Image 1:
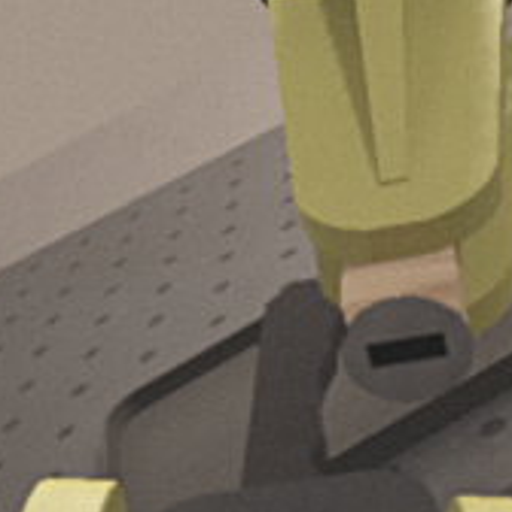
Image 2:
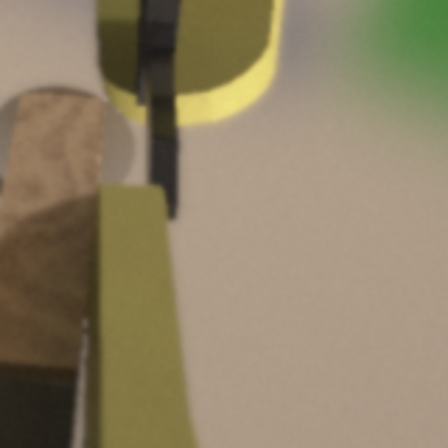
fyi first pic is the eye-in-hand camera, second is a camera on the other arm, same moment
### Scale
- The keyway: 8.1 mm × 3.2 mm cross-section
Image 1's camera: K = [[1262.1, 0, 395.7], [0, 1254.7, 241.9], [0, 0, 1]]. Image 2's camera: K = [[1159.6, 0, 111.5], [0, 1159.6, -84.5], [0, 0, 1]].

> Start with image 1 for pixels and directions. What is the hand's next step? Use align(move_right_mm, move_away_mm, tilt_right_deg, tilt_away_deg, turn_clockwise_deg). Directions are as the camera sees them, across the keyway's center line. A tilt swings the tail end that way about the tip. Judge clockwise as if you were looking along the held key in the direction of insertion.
align(9.7, 8.0, 1, -2, 0)
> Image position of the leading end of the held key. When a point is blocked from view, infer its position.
[309, 290]
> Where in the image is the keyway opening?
[407, 350]
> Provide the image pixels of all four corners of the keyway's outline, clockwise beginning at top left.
[364, 344], [443, 331], [449, 355], [371, 368]
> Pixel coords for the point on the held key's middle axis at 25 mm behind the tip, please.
[293, 473]
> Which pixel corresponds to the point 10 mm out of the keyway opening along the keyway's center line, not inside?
[409, 414]
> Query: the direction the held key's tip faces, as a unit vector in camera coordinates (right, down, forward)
[0.00, -0.56, 0.83]
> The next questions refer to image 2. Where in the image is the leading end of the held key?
[163, 211]
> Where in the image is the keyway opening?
[60, 146]
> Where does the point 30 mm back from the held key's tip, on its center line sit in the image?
[160, 33]
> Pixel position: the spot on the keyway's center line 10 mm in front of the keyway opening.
[69, 79]
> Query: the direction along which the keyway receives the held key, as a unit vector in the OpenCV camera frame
[-0.05, 0.48, -0.87]
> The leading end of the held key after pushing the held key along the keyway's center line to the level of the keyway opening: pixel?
[163, 220]
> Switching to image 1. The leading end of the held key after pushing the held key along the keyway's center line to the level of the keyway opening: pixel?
[310, 283]
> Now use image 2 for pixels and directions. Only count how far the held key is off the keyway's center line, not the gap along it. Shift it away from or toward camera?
Toward
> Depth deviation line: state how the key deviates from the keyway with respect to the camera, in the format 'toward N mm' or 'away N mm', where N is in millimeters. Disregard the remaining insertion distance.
away 8 mm
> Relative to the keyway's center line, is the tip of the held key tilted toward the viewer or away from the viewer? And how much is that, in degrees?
Toward, 1.0 degrees
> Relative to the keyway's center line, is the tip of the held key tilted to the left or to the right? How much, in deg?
Right, 1.5 degrees
